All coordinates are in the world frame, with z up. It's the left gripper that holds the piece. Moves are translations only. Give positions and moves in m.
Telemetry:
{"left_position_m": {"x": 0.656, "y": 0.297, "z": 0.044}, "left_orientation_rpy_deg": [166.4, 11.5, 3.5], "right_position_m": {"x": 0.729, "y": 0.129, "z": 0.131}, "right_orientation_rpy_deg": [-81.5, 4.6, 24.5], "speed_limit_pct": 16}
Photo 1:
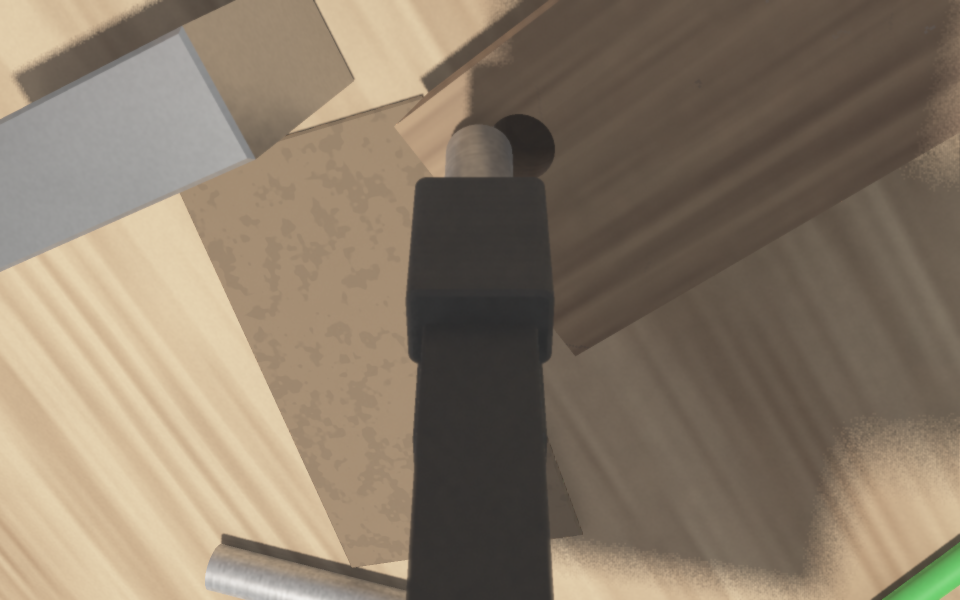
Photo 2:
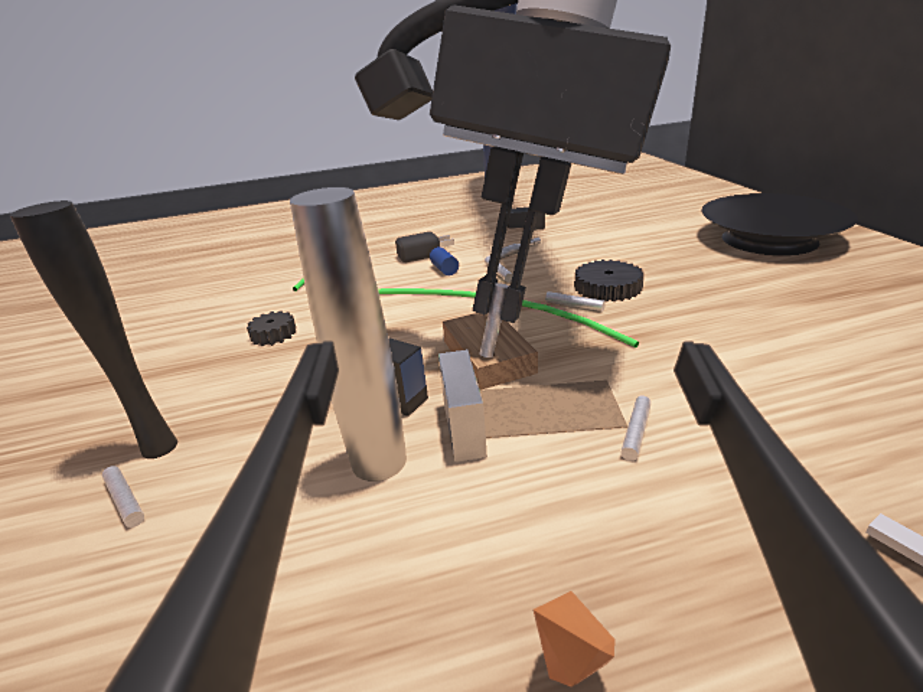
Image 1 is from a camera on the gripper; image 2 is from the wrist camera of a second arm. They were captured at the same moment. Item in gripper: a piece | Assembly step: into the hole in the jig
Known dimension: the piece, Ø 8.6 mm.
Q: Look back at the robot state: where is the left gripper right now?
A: {"x": 0.656, "y": 0.297, "z": 0.044}
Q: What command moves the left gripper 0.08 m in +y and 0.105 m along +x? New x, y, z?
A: {"x": 0.761, "y": 0.377, "z": 0.044}
